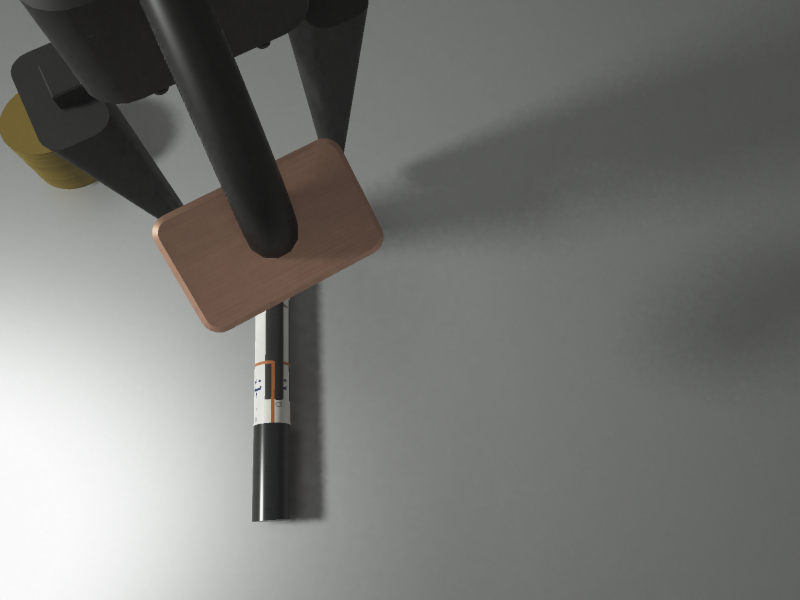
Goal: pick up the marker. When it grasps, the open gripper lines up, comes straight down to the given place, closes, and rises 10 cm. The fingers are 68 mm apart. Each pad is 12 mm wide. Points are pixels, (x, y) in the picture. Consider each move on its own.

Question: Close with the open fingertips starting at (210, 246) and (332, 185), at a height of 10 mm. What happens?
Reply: A finger catches its edge, and pushes it aside.

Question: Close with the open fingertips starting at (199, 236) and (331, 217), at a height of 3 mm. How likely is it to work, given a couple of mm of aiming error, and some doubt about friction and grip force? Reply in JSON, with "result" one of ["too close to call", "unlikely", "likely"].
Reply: {"result": "too close to call"}

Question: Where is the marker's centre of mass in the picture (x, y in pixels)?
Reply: (272, 361)
